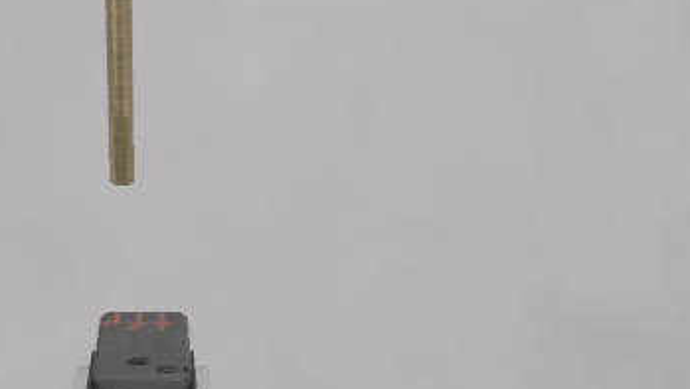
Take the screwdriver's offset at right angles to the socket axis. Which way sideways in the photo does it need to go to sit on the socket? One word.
right

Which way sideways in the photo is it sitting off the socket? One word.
left
